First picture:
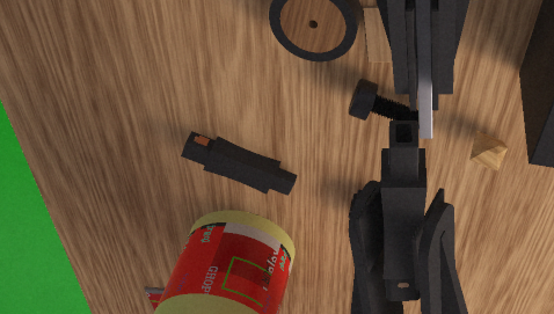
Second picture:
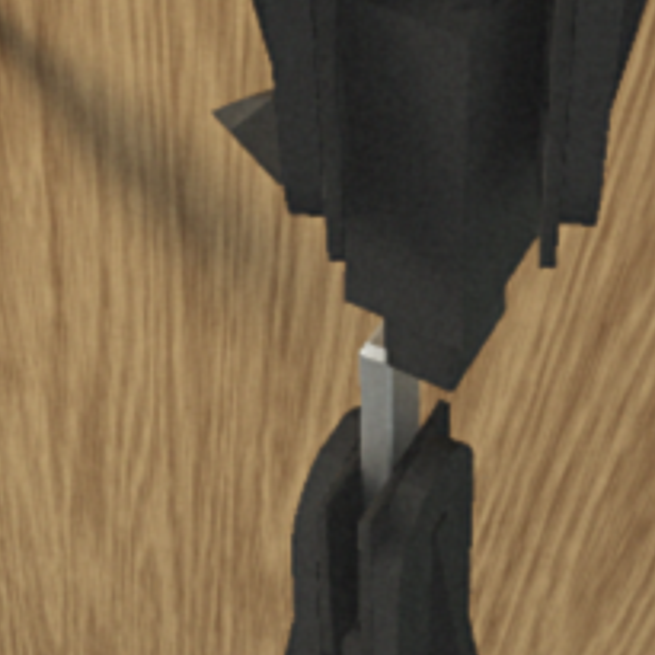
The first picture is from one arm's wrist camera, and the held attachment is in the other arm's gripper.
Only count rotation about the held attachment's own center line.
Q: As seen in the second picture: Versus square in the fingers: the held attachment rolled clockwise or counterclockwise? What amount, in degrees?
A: clockwise, 26°
